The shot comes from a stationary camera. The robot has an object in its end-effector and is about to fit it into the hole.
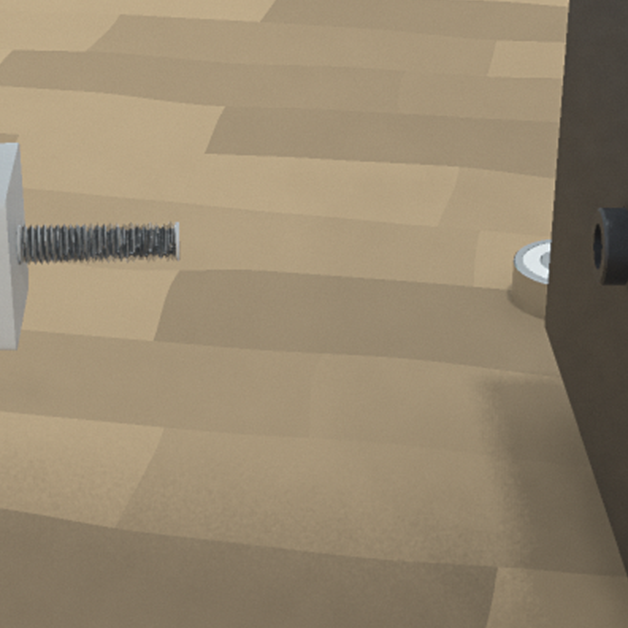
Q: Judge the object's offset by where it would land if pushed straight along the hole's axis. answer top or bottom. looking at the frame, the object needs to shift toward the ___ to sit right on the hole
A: bottom

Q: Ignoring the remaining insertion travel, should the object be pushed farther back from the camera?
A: Yes.
